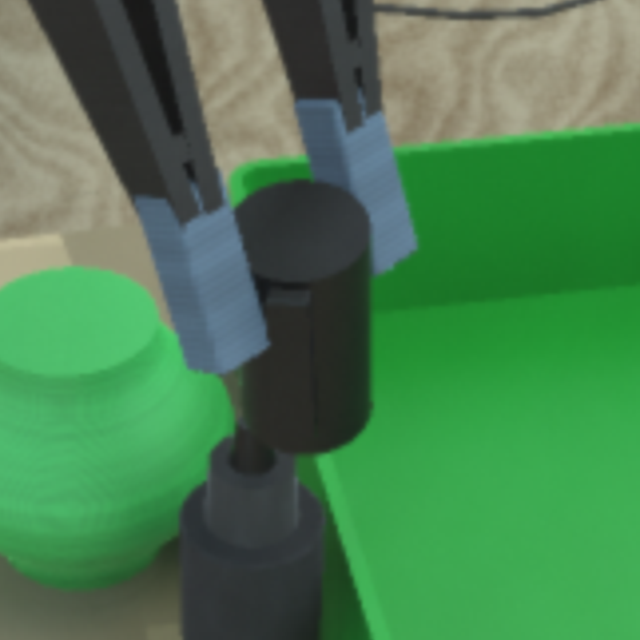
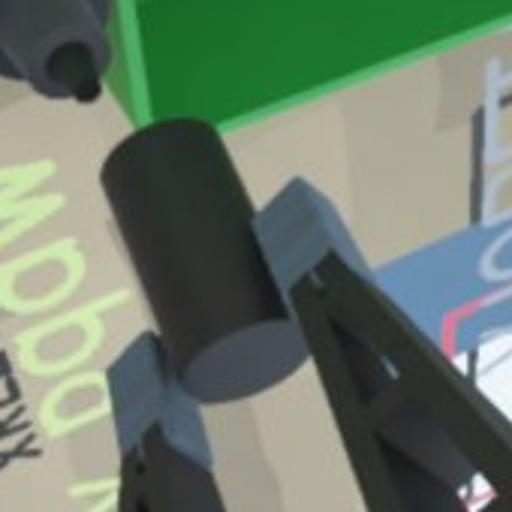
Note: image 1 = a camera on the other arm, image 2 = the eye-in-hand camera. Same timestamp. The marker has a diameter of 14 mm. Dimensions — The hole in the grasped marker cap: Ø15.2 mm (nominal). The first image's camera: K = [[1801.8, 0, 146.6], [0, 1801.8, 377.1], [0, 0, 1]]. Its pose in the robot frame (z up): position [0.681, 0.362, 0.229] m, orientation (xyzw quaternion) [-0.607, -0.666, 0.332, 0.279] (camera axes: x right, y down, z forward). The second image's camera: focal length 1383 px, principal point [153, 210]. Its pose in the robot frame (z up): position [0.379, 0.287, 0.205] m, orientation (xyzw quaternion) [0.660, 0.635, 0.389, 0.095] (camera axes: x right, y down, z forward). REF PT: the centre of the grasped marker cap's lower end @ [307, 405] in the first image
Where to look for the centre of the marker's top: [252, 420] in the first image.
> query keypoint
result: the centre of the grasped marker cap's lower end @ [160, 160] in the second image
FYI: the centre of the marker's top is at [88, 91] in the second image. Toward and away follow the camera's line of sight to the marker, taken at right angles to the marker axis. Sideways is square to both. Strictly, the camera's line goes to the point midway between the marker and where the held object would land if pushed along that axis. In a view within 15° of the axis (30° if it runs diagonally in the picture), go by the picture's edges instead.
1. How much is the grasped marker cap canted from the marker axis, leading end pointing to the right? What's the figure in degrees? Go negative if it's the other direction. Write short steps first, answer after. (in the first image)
Leading end at [307, 405]
30 mm back along its center line: [298, 249]
If it were straight, that would be at [313, 220]
The difference has a component of 14.0 px to the left
At about 8.13 px/mm, that's 14.0 / 8.13 = 1.7 mm
Its rear end leans asin(1.7 / 30) = 3° that way, so its leading end points to the right
Final answer: +3
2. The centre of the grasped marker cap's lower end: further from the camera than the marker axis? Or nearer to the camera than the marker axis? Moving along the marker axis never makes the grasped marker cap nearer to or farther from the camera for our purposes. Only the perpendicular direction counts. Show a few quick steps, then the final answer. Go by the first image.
The first image: leading end at [307, 405], marker at [252, 420]
The second image: leading end at [160, 160], marker at [88, 91]
Let g be the gap along the axis, d the offset away from the first image's camera, and s the offset to the right in the first image
s ≈ 7.5 mm
In the first image it looks 2.1 mm out along the axis: 0.77 g + 0.64 d - 0.01 s = 2.1
In the second image it looks 13.1 mm out along the axis: 0.66 g - 0.66 d + 0.36 s = 13.1
Solving: g = 8.7 mm, d = -7.1 mm
Final answer: nearer
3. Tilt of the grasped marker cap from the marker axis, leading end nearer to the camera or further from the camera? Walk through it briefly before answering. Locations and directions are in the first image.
Leading end at [307, 405]
30 mm back along its center line: [298, 249]
If it were straight, that would be at [313, 220]
The difference has a component of 25.6 px nearer to the camera
At about 4.56 px/mm, that's 25.6 / 4.56 = 5.6 mm
Its rear end leans asin(5.6 / 30) = 11° that way, so its leading end points further from the camera
Final answer: further
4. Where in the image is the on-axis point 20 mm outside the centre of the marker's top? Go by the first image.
[253, 306]
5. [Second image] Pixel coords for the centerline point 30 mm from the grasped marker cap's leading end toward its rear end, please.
[239, 340]
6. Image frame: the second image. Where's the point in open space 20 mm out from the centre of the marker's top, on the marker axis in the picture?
[146, 181]
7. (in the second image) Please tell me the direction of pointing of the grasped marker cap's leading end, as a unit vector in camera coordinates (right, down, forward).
[-0.32, -0.76, 0.56]
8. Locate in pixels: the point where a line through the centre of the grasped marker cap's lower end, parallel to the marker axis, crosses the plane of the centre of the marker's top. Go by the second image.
[135, 123]
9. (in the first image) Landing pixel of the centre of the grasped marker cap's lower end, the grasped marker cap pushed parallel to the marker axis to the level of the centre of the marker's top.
[305, 455]
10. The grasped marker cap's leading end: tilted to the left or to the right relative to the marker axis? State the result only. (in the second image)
right
